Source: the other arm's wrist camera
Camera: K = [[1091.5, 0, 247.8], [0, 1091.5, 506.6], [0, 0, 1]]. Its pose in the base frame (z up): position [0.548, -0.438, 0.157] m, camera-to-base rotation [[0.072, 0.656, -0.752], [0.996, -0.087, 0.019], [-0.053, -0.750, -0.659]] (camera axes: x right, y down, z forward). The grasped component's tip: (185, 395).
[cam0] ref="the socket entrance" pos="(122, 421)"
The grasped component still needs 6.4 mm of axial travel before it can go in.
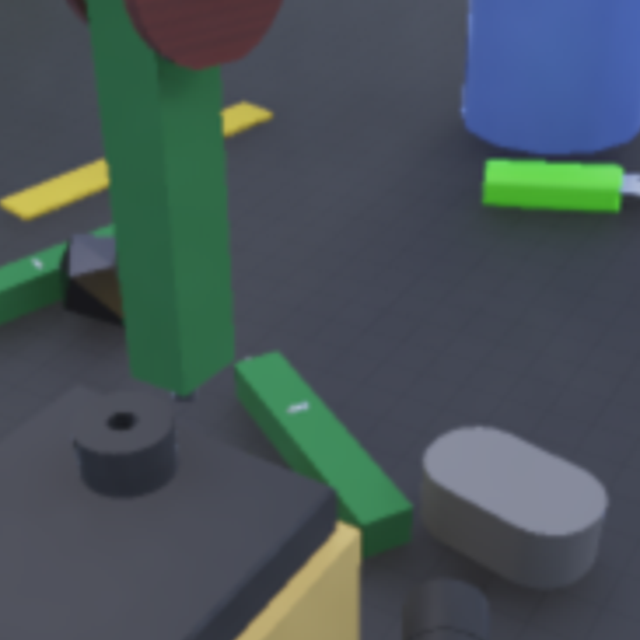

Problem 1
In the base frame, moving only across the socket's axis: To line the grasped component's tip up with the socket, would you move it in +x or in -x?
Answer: -x
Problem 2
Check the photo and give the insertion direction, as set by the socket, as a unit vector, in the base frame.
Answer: [0.00, 0.00, -1.00]
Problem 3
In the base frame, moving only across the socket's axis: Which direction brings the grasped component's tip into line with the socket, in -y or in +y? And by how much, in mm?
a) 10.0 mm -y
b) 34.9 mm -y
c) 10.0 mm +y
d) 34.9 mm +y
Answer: a
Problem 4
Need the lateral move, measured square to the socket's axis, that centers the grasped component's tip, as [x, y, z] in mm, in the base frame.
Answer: [-3.7, -10.0, 0.0]
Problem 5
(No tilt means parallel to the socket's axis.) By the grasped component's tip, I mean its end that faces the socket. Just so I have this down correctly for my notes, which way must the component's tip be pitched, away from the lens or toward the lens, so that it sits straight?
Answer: Away
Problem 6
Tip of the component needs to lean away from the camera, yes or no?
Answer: Yes
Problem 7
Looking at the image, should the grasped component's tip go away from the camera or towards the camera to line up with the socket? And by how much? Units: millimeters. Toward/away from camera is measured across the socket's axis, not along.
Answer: 4.4 mm away
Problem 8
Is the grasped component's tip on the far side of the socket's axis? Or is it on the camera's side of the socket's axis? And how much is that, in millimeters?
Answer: 4.4 mm to the camera's side
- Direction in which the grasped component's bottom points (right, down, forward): [0.04, 0.79, 0.62]
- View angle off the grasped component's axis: 58 deg
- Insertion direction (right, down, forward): [0.05, 0.75, 0.66]
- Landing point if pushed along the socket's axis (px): (189, 430)
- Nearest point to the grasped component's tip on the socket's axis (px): (116, 386)
